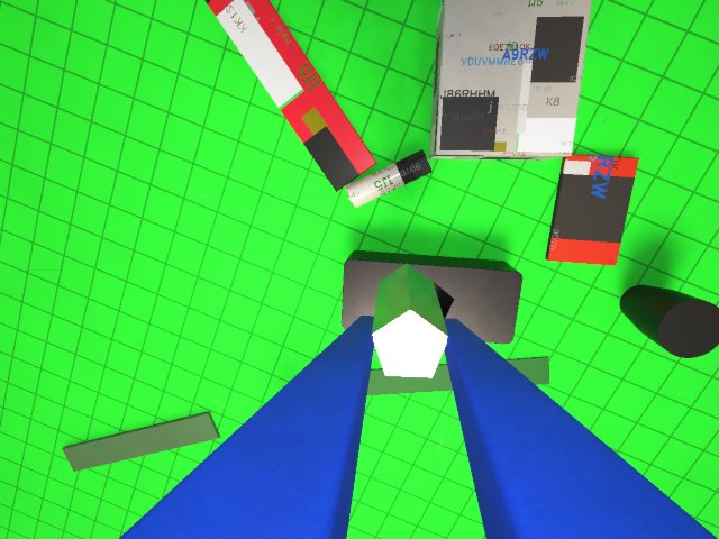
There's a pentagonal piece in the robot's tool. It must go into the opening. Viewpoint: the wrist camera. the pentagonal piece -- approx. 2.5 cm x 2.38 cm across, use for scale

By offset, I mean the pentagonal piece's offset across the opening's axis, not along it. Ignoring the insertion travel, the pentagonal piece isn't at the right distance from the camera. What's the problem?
It's too close to the camera.
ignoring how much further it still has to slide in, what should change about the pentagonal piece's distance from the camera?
make it farther
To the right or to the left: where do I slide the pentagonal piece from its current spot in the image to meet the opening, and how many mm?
To the right, 11.4 mm
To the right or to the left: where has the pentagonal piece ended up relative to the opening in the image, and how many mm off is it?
To the left, 11.4 mm
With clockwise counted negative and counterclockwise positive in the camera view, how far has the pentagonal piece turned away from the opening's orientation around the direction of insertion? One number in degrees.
+3°
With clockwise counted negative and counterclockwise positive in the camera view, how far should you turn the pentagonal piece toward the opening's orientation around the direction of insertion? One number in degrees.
-3°
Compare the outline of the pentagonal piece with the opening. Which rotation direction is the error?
Counterclockwise
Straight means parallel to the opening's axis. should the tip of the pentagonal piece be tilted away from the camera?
yes
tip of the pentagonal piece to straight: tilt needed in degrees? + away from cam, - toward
+2°
